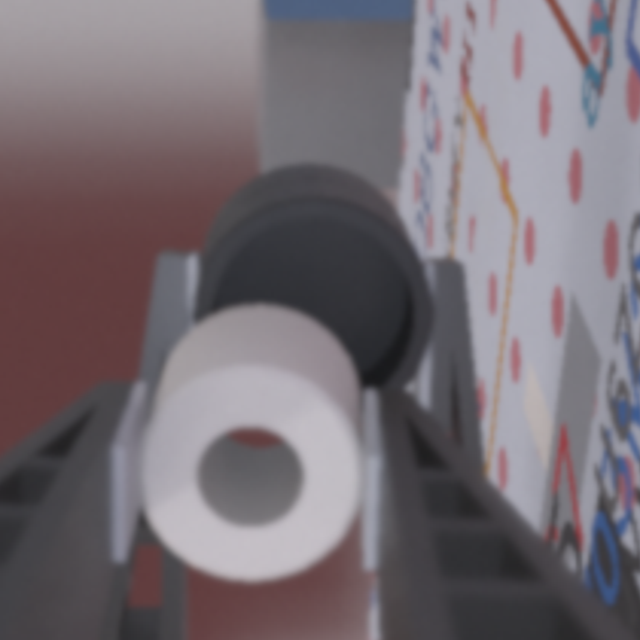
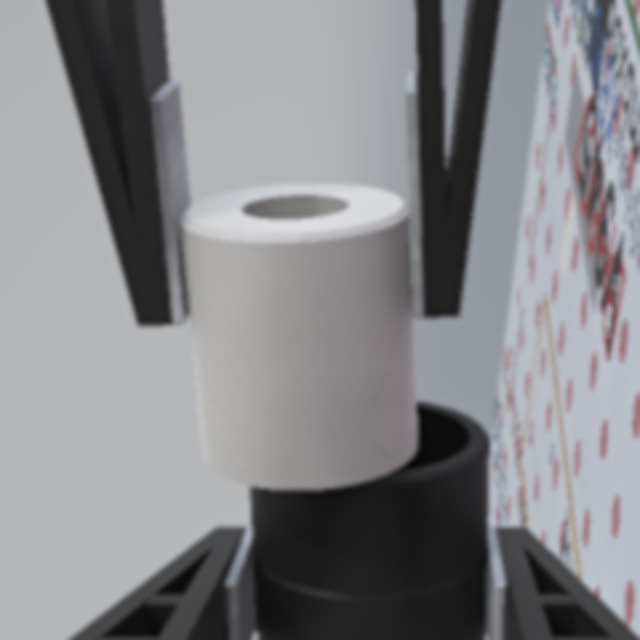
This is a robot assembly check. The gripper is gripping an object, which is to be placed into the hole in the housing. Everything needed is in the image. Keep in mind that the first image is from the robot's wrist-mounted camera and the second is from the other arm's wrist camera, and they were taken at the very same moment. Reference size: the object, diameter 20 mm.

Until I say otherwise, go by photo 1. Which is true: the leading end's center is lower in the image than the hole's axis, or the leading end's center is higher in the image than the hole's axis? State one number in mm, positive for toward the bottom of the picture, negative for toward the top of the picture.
+8.2
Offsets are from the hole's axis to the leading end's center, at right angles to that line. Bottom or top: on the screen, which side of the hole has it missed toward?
bottom
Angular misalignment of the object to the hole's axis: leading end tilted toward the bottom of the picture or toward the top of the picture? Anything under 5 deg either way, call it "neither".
neither
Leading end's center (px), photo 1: [259, 402]
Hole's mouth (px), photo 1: [313, 318]
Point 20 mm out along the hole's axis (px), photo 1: [319, 369]
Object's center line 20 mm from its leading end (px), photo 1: [251, 468]
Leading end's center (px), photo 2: [310, 447]
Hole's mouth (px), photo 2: [368, 435]
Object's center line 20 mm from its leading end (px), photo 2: [297, 235]
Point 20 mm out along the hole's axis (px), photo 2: [366, 234]
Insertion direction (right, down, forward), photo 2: [0.00, 0.91, 0.42]
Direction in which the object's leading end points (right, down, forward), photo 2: [0.03, 0.90, 0.44]
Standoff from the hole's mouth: 1.9 mm
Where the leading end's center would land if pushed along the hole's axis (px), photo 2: [311, 466]
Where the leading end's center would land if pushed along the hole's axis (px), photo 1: [259, 397]
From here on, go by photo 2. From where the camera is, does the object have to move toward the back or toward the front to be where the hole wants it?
back
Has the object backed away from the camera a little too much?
No
